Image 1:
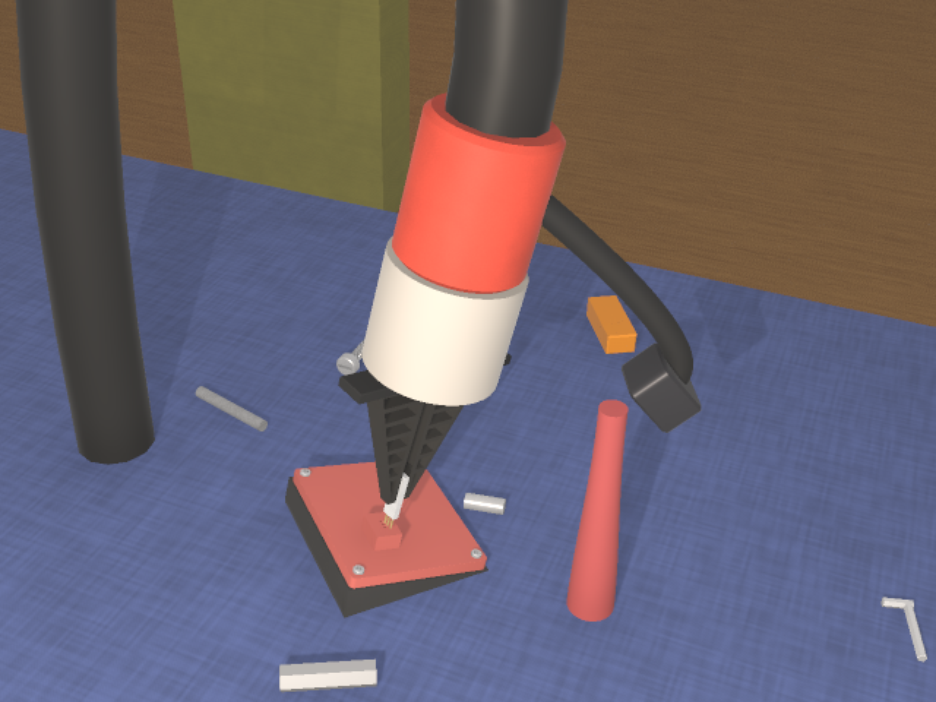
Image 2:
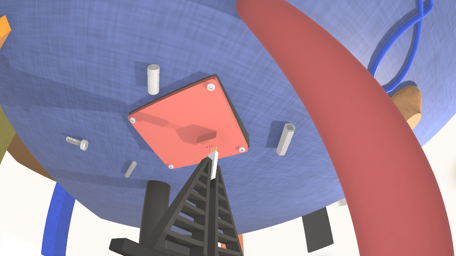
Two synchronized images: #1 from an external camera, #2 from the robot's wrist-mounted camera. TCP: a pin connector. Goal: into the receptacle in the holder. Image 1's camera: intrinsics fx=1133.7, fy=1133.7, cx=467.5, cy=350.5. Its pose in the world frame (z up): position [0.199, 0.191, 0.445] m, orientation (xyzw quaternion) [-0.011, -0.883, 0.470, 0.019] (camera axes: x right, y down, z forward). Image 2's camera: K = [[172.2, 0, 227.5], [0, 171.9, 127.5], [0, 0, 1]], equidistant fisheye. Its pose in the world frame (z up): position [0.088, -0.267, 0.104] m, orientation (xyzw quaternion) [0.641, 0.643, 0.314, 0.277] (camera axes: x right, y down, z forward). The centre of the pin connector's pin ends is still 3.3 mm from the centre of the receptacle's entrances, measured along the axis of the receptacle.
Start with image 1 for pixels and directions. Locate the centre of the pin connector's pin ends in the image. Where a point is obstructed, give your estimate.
(387, 525)

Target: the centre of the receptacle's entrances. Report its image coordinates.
(383, 524)

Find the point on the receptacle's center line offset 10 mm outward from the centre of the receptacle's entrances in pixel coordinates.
(386, 509)

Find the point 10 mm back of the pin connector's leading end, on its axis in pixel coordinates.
(391, 511)

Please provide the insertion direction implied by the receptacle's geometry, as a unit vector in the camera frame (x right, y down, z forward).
[-0.22, 0.86, 0.46]

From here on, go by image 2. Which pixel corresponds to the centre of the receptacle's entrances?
(209, 146)

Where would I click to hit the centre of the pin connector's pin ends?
(214, 147)

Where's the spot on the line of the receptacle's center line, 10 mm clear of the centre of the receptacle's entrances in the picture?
(208, 154)

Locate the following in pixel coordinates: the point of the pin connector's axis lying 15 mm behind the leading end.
(212, 159)

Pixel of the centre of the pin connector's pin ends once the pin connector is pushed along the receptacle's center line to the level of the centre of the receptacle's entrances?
(214, 145)

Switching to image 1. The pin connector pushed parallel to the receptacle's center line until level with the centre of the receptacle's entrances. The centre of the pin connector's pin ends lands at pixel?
(386, 530)

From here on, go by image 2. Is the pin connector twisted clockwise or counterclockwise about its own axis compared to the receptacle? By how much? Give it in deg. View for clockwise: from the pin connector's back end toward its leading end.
Unclear from this view: somewhere between 12.0° clockwise and 25.0° counterclockwise. A closer look or another angle would help.

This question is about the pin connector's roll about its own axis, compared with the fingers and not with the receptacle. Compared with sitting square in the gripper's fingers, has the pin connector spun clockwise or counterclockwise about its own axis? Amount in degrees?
Hard to tell from this view: somewhere between 13.0° clockwise and 24.0° counterclockwise. A closer look or another angle would help.

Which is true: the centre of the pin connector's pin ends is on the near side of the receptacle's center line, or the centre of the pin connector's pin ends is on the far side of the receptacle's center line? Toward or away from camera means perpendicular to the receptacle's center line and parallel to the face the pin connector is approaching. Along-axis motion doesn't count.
Near side

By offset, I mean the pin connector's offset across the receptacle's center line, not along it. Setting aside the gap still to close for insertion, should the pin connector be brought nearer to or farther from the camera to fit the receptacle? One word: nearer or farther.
farther
